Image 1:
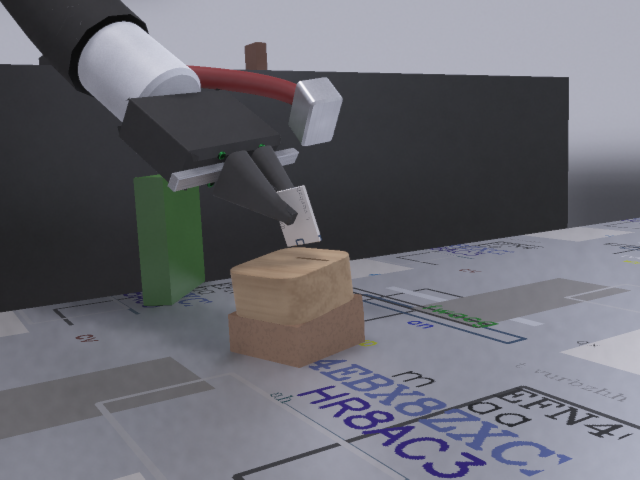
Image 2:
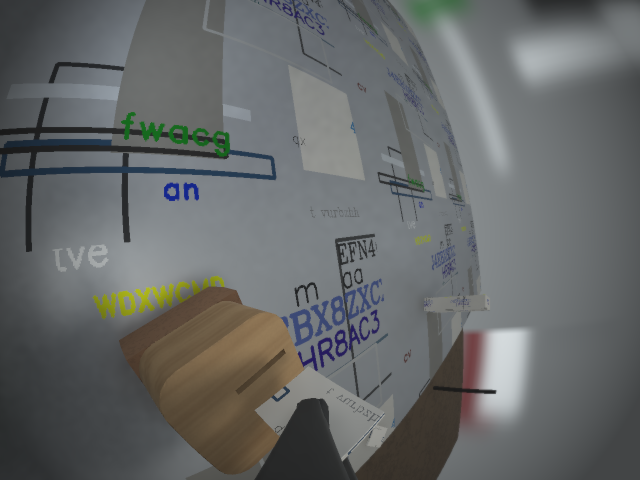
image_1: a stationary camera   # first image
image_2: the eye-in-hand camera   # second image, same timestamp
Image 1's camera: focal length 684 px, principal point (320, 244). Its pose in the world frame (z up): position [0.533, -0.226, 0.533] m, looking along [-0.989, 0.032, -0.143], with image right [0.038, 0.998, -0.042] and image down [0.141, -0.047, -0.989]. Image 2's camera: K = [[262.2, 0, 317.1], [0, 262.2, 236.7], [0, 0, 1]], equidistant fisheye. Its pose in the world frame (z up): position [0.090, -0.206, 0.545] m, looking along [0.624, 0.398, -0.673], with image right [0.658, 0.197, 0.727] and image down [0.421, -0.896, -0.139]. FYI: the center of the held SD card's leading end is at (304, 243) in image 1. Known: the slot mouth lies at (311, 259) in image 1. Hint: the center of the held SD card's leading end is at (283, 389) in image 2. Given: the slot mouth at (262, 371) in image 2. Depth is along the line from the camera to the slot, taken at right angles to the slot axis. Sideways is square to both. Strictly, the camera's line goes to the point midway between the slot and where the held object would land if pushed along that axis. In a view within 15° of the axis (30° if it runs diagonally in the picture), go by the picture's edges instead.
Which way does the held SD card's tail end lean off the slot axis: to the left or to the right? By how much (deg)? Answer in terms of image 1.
10° left
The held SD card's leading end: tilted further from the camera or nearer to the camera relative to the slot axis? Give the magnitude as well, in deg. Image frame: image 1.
3° nearer
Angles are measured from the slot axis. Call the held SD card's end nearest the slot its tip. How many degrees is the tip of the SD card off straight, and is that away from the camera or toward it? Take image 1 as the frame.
3°, toward the camera
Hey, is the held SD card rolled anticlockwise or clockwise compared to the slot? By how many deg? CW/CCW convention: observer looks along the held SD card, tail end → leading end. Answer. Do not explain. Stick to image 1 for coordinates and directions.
4° anticlockwise
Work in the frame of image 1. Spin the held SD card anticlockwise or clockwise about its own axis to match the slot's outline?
clockwise
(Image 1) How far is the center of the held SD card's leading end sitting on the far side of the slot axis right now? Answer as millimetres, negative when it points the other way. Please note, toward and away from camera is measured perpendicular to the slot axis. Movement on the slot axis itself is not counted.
-2
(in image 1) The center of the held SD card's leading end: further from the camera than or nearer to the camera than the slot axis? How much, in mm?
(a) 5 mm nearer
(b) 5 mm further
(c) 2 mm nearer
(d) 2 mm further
c
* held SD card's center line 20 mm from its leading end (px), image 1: (293, 209)
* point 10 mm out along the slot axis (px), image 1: (309, 242)
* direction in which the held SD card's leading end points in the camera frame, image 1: [0.30, 0.94, 0.17]
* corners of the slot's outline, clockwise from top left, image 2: (235, 390), (283, 348), (285, 353), (238, 395)
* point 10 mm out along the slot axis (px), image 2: (281, 380)
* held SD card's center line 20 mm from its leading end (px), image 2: (324, 422)
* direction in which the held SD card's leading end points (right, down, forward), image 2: [-0.67, -0.11, 0.74]
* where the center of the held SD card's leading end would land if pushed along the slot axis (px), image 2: (264, 379)
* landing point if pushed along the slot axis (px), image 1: (306, 260)
